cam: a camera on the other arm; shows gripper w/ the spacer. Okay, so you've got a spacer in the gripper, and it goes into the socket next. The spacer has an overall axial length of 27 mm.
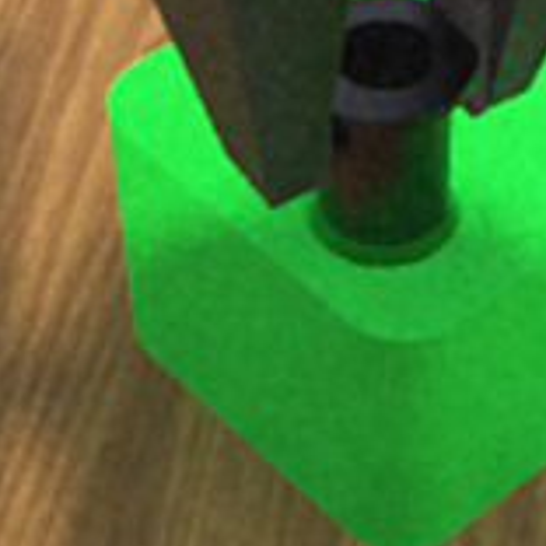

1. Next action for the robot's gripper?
It's lined up and straight, so slide it straight in.
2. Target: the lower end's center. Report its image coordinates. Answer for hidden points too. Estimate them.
[384, 198]
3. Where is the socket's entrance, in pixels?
[383, 211]
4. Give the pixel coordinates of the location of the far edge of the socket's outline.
[383, 159]
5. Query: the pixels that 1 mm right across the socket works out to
7.1
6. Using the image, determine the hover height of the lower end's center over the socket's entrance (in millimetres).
3 mm
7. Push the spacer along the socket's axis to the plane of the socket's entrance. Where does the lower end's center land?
[384, 211]
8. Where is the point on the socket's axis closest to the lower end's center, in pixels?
[383, 197]
